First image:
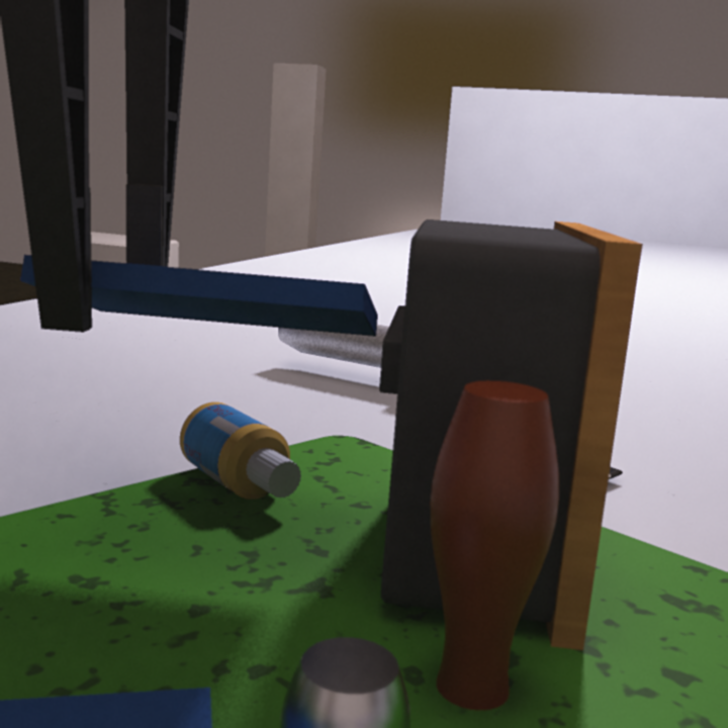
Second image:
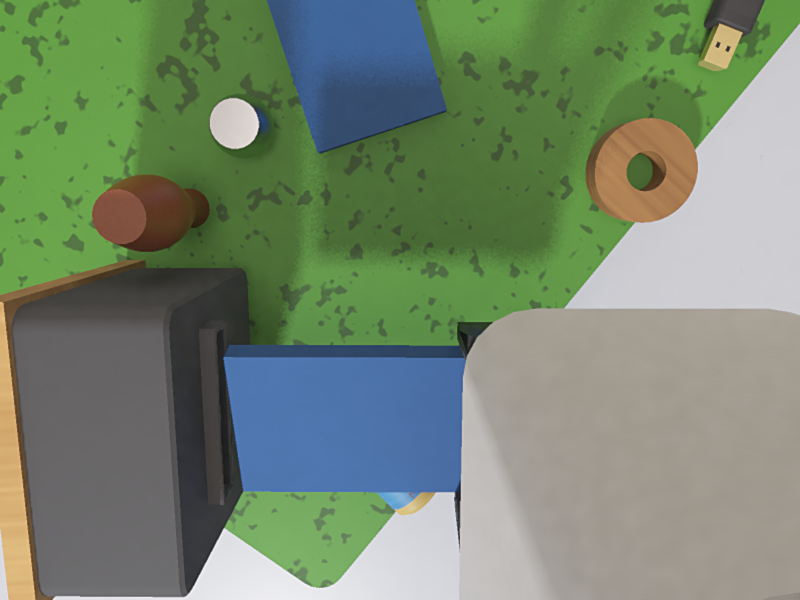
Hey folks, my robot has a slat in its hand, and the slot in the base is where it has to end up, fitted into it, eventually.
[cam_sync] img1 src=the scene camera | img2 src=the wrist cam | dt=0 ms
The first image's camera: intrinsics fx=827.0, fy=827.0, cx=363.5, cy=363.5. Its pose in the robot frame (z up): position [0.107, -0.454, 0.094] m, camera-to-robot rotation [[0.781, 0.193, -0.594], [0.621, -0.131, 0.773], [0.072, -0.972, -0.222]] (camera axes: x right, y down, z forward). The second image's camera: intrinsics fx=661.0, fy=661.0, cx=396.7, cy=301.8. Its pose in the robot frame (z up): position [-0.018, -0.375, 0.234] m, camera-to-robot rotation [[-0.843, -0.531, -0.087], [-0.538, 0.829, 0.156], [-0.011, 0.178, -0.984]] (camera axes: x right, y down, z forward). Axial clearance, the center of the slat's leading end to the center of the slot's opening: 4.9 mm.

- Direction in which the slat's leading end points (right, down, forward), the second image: [-1.00, 0.00, 0.01]
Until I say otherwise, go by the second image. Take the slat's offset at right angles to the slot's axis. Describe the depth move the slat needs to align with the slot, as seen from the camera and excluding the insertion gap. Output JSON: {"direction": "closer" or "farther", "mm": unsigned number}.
{"direction": "farther", "mm": 7}
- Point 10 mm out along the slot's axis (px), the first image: (349, 340)
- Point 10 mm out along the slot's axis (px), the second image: (260, 412)
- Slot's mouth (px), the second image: (225, 412)
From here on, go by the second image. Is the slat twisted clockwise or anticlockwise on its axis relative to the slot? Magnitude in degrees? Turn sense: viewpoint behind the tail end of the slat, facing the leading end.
18° anticlockwise
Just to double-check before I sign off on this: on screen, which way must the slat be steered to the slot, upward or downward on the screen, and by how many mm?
Upward, 2 mm
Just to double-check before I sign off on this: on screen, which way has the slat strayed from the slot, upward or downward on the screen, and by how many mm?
Downward, 2 mm
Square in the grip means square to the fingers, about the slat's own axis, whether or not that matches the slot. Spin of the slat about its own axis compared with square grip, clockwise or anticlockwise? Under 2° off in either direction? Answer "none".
Anticlockwise
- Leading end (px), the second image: (236, 421)
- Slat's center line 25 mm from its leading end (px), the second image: (326, 421)
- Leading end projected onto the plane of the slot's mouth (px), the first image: (391, 314)
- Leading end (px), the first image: (371, 313)
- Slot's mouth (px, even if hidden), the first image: (389, 343)
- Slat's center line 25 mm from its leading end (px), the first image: (270, 304)
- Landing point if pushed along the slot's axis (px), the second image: (218, 421)
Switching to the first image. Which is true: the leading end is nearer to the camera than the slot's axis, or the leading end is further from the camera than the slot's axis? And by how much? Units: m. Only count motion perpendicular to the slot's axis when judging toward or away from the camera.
0.001 m nearer
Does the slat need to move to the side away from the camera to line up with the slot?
Yes
